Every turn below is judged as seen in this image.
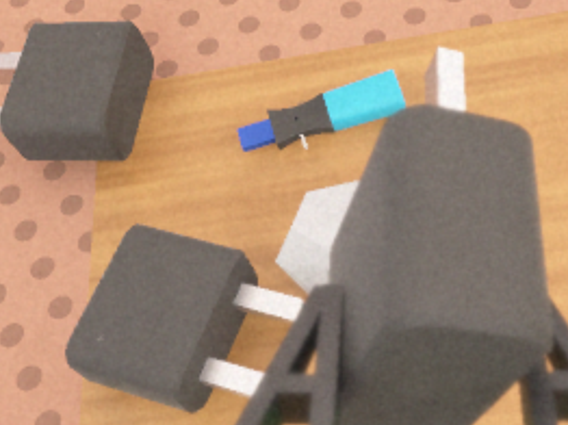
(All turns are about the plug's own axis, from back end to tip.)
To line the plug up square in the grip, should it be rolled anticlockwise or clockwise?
Anticlockwise
